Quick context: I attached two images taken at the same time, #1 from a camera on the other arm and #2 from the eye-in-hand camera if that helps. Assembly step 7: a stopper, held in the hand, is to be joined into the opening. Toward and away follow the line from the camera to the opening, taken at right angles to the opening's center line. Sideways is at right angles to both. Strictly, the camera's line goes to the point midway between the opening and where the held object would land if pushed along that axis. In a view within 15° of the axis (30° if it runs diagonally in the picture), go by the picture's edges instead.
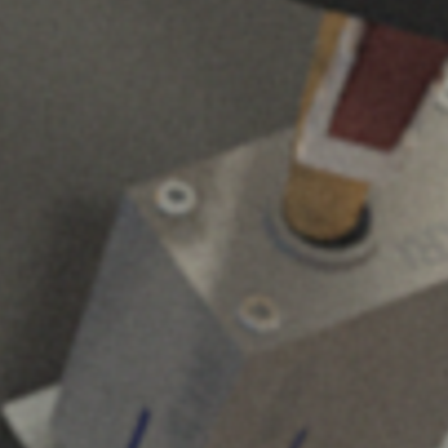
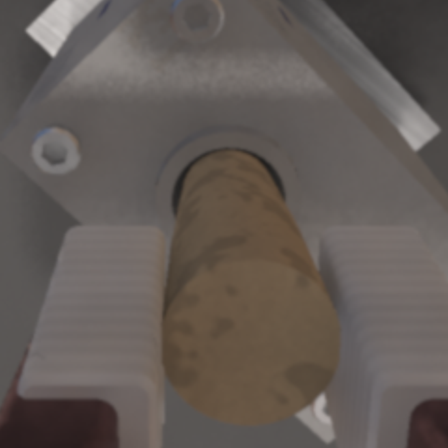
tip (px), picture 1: (319, 209)
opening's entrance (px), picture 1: (326, 214)
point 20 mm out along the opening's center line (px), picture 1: (367, 128)
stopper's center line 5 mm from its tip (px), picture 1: (326, 188)
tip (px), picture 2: (227, 193)
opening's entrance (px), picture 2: (228, 201)
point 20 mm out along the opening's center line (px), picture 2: (238, 283)
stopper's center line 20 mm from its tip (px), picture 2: (237, 257)
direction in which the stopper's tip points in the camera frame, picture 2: [0.00, -0.24, 0.97]
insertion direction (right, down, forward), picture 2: [0.00, -0.33, 0.94]
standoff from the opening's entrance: 0.7 mm
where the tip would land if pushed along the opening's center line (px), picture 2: (227, 191)
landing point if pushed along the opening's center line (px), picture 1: (318, 212)
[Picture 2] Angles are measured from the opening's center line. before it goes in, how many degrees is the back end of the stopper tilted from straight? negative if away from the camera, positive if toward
+6°
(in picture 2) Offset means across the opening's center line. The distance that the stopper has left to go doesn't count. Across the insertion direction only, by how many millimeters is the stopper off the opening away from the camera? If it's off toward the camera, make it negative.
-1.3 mm
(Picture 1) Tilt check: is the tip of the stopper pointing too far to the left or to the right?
right
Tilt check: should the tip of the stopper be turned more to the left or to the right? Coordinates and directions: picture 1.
left
